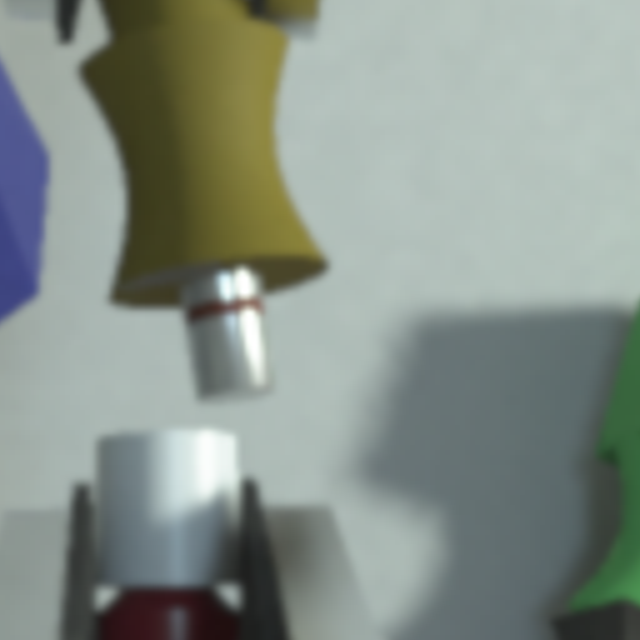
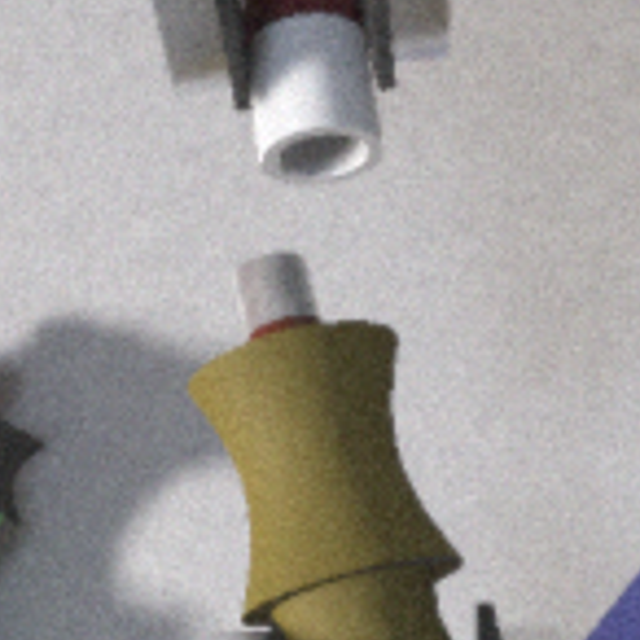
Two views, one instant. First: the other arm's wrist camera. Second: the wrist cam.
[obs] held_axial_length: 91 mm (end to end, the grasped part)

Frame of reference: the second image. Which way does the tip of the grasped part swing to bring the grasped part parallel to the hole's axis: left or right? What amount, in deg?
7.5° right

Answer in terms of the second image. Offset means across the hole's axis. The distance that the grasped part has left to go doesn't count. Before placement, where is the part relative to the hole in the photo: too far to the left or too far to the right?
It's too far to the left.

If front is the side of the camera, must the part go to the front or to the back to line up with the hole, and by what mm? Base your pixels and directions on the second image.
To the front, 10.4 mm.

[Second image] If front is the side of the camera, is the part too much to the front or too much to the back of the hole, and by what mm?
Too much to the back, 10.4 mm.

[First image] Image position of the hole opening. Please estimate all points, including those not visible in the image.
x=165, y=439

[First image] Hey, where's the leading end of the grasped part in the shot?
x=236, y=396

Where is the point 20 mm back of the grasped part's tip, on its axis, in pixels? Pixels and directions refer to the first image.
x=198, y=153

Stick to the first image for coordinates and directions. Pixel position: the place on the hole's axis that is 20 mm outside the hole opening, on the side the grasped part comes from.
x=162, y=168

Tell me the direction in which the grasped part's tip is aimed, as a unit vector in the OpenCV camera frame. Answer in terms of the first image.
[0.14, 0.94, -0.31]

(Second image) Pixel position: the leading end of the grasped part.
x=268, y=268

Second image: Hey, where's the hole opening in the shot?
x=322, y=157

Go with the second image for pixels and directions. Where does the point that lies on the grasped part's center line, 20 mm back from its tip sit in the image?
x=327, y=492

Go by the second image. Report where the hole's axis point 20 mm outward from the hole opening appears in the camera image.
x=354, y=396

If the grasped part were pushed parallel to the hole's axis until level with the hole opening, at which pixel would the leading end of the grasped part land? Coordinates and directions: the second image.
x=263, y=220

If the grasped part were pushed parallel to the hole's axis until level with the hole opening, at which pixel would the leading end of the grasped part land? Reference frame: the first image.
x=238, y=455

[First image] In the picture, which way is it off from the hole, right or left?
right
